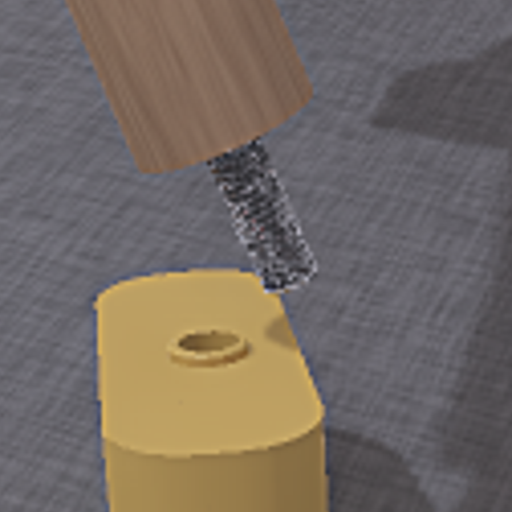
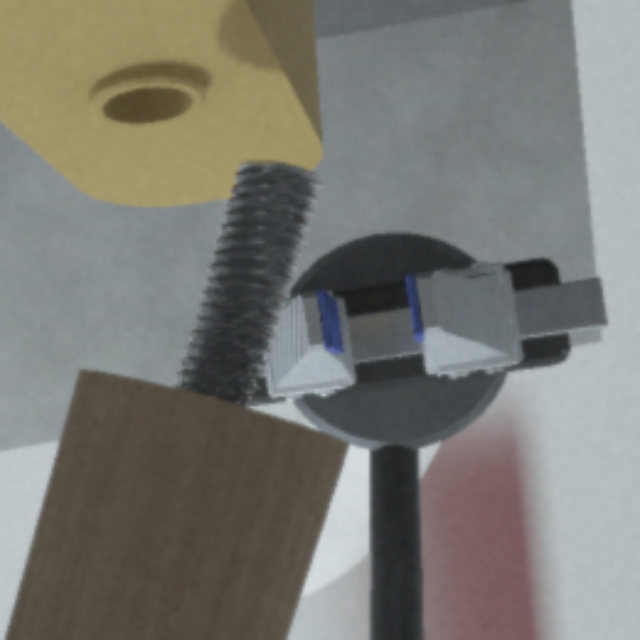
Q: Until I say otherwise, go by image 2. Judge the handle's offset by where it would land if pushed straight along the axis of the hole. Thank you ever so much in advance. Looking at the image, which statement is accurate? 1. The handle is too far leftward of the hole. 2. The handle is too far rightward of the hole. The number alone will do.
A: 2

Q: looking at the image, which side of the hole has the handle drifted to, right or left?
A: right

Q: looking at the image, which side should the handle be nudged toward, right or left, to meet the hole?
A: left

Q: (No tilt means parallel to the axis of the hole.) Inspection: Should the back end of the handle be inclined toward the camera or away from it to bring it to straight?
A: The back end should be inclined 5.3° toward the camera.

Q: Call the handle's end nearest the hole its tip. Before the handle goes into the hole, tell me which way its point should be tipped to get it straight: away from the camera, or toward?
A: Away

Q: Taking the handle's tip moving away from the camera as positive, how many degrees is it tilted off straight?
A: -5.3°

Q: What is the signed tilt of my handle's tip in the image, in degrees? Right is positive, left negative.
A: 18.8°

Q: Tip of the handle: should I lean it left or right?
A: Left.
